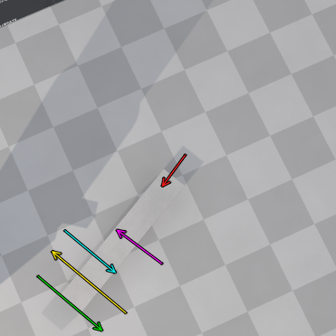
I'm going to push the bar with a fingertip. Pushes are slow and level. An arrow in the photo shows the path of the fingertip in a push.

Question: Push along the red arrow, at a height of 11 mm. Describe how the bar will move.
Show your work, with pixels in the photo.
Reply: The push goes from (185, 155) to (162, 185).
In the photo, it goes mostly down.
The center of mass is at (122, 240).
The push's line passes through the center of mass.
Pushing down, through the center of mass, slides it with almost no turn.
Answer: It slides along with almost no turn.
